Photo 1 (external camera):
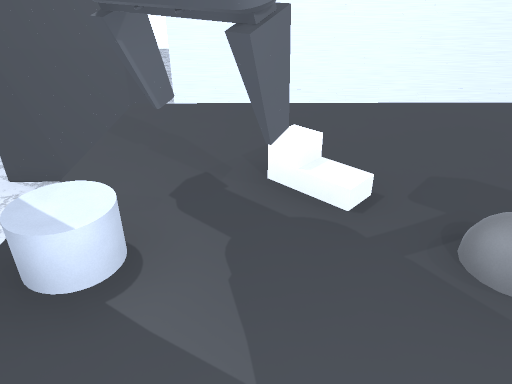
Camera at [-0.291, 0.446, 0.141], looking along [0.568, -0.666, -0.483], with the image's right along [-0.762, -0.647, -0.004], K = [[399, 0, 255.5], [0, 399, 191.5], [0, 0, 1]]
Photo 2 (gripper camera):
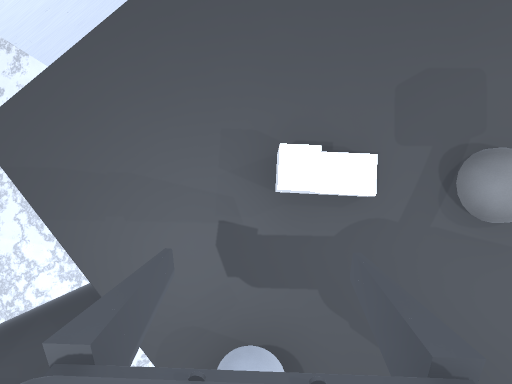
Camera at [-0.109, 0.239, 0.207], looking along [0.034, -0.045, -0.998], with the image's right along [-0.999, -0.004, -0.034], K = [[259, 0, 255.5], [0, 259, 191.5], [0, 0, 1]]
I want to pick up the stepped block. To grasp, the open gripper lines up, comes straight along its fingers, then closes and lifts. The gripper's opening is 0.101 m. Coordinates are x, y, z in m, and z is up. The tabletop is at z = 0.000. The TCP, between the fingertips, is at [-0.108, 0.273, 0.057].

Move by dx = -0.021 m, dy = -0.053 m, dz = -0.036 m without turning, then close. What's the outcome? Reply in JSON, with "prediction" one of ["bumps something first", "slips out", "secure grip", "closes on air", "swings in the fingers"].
{"prediction": "secure grip"}
